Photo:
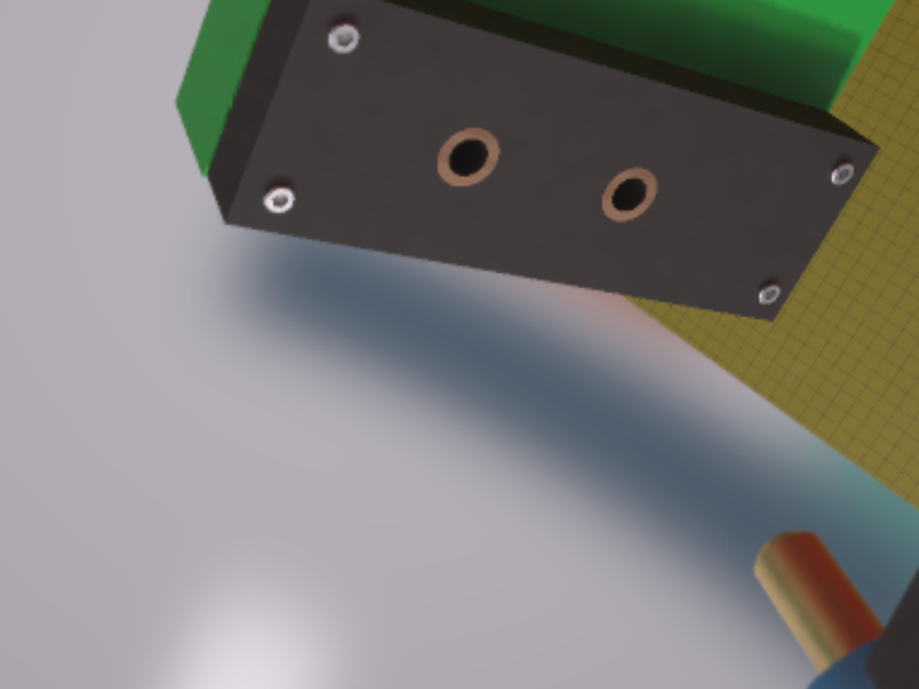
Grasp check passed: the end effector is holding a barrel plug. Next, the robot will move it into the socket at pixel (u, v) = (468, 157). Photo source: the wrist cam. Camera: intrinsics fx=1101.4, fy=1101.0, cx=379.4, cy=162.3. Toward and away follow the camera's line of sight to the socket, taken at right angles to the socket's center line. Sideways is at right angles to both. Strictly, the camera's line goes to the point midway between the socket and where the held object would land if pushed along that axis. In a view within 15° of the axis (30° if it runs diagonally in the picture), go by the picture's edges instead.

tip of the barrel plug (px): (781, 547)
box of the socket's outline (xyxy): [448, 138, 488, 176]
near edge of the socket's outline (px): (457, 143)
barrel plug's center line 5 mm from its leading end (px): (820, 605)
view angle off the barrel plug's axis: 64 deg
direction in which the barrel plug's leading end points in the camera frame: [-0.27, -0.55, 0.79]
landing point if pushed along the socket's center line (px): (430, 109)
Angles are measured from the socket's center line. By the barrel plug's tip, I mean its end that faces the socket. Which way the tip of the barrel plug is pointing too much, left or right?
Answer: It points too much to the right.
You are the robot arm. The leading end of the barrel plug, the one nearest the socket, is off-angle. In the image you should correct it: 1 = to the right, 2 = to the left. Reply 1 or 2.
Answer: 2
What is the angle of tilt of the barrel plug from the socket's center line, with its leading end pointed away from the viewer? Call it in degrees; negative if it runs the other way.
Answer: -2
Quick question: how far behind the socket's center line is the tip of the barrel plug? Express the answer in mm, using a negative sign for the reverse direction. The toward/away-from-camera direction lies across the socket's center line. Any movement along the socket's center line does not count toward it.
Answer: -10
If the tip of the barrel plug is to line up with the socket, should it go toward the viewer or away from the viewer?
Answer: away
